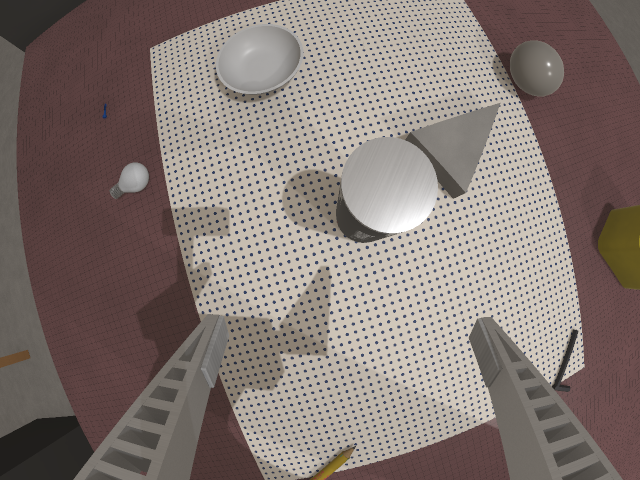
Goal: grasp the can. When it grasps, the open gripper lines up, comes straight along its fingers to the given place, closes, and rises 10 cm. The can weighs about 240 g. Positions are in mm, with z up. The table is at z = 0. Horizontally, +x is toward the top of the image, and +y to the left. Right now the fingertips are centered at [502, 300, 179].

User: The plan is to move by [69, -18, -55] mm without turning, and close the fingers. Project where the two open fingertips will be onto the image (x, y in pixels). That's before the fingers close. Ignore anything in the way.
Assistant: [289, 181] and [458, 187]

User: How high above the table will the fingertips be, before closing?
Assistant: 124 mm

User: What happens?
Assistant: It's held firmly, and lifts cleanly.

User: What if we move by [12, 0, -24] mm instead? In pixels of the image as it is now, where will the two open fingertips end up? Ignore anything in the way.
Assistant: [243, 288] and [452, 291]

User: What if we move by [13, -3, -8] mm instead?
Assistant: [239, 291] and [473, 294]

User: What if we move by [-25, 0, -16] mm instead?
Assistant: [240, 371] and [453, 372]

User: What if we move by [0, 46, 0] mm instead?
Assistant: [130, 317] and [361, 333]
